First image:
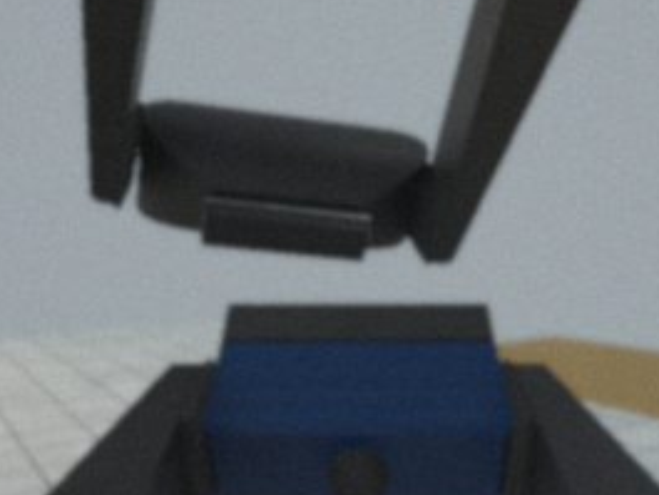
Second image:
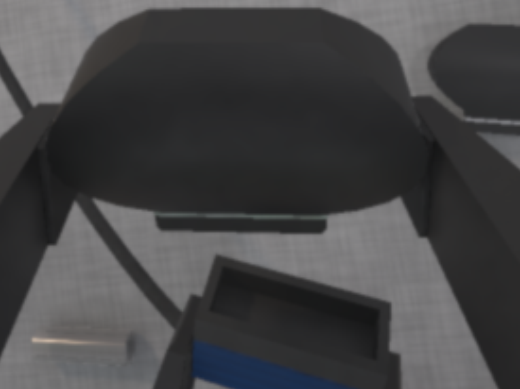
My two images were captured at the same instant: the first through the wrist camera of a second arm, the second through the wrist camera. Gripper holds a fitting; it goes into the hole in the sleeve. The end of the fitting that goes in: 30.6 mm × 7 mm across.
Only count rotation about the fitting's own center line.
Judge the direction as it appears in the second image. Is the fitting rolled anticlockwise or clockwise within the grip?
Clockwise
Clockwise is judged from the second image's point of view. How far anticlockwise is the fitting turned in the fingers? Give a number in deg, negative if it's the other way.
-4
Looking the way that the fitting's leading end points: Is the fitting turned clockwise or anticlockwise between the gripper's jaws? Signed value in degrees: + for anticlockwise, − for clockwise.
-4
